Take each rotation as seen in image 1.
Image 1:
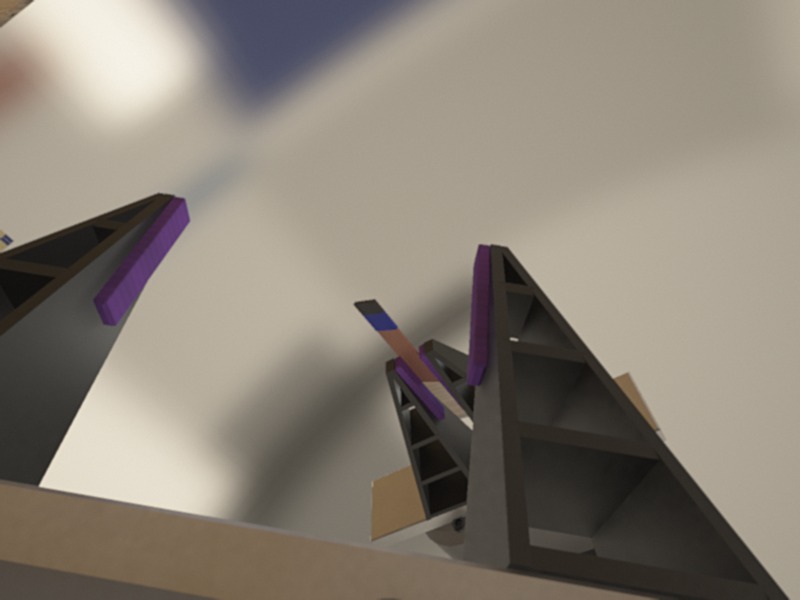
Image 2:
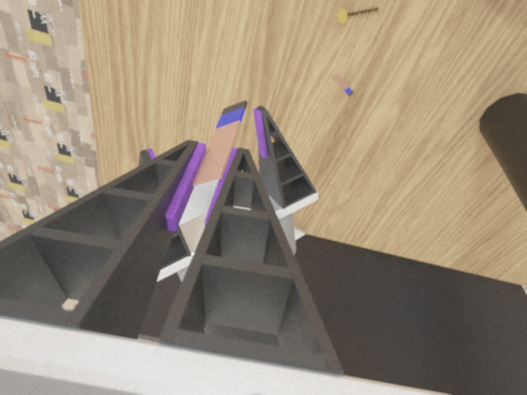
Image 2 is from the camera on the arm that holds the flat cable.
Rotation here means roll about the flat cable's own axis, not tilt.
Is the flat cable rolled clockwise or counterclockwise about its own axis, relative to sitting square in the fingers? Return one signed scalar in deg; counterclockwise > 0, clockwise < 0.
-30.8

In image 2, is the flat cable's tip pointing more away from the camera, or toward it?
away

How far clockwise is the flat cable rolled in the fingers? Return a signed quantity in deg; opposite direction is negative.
30.8
